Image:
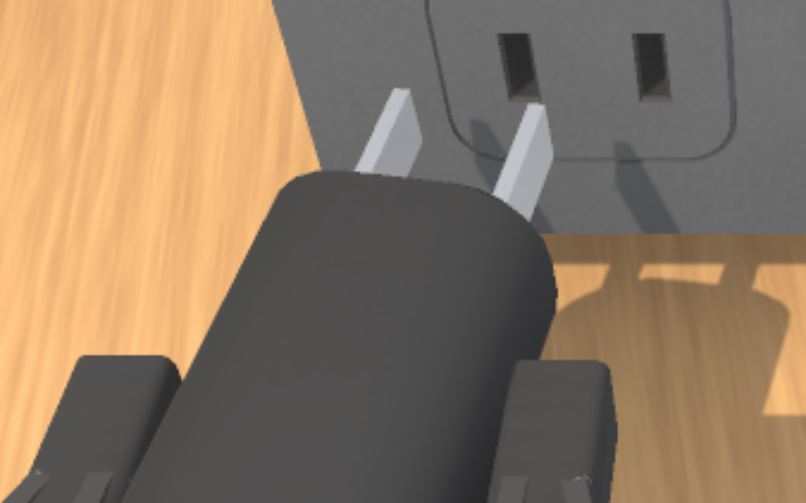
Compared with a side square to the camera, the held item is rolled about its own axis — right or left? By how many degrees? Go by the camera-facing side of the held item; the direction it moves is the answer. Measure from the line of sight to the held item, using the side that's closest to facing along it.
left, 26°

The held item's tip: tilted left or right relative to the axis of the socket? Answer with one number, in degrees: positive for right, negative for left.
7

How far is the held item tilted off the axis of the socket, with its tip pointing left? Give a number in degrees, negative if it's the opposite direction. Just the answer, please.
-7

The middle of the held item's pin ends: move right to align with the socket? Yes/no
yes

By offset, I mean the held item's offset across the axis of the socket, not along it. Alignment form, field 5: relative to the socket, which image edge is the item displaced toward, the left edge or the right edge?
Left edge

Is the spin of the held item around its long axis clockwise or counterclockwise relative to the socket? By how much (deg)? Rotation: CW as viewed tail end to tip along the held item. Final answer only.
clockwise, 1°

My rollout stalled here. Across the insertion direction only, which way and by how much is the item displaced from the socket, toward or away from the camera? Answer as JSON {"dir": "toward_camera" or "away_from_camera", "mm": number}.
{"dir": "away_from_camera", "mm": 3}

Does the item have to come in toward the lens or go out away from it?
in

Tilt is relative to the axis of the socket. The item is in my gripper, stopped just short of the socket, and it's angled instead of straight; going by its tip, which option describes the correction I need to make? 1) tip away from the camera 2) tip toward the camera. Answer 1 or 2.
1

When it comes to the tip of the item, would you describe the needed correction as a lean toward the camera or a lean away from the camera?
Away

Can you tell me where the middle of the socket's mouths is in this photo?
(585, 68)

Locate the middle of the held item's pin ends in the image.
(476, 119)

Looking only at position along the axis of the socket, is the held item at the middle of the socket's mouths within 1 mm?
no

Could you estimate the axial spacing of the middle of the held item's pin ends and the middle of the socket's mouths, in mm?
8 mm

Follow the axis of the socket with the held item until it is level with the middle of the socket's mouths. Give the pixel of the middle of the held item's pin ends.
(487, 71)

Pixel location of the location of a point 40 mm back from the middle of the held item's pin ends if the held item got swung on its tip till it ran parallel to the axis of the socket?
(399, 439)
